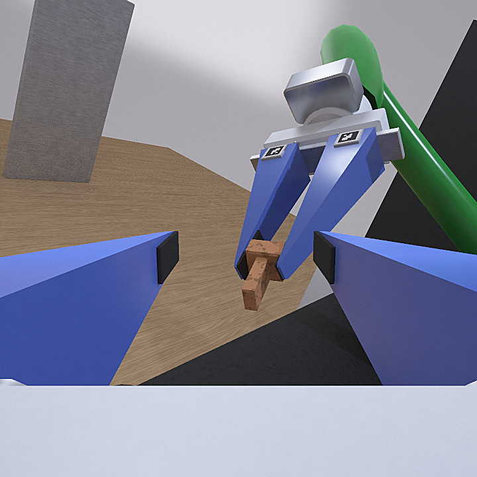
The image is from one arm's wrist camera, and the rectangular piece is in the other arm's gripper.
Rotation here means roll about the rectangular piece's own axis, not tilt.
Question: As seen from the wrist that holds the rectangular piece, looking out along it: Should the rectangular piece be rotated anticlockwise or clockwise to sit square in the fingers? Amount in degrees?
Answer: clockwise, 15 degrees

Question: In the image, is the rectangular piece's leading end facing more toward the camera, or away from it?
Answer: toward
